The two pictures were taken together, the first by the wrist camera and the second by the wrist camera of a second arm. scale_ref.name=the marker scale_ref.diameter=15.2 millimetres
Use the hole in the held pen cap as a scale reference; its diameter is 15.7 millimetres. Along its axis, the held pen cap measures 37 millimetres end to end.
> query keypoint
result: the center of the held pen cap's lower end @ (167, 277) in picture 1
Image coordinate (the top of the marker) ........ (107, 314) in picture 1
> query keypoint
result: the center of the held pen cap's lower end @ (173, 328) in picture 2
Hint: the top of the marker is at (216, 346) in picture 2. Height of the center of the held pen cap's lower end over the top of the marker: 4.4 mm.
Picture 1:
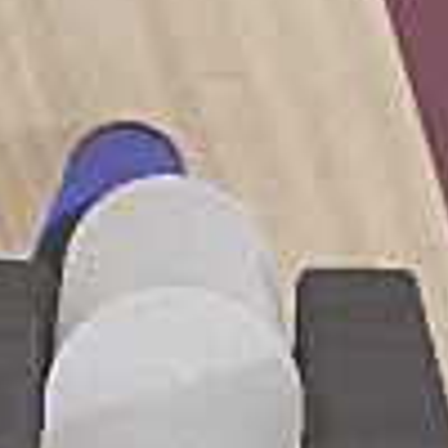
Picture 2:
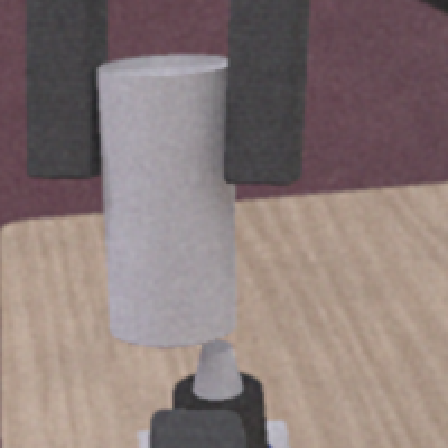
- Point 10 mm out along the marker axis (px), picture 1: (104, 335)
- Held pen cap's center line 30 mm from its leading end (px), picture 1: (172, 381)
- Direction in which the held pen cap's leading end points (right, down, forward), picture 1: [-0.01, -0.34, 0.94]
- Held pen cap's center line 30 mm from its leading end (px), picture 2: (166, 118)
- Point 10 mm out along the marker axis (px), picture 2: (215, 283)
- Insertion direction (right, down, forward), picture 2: [0.08, 0.86, 0.51]
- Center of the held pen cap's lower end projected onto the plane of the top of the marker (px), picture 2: (174, 356)
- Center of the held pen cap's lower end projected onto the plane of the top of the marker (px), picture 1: (167, 268)
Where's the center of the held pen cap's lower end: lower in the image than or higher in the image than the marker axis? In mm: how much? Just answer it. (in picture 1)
Higher, 4.2 mm
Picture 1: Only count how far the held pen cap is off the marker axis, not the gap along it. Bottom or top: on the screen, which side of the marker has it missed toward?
top
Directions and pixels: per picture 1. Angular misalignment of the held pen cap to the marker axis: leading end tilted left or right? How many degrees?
Left, 1°
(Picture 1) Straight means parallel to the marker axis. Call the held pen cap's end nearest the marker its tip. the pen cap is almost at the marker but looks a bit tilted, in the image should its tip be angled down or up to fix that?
its tip should be angled down.
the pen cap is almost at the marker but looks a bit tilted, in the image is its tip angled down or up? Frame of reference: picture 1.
its tip is angled up.
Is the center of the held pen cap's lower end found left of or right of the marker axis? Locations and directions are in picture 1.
Right
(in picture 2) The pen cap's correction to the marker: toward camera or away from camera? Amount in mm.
Away from camera, 2.9 mm.
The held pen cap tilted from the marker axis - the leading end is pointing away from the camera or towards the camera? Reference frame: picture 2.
Towards
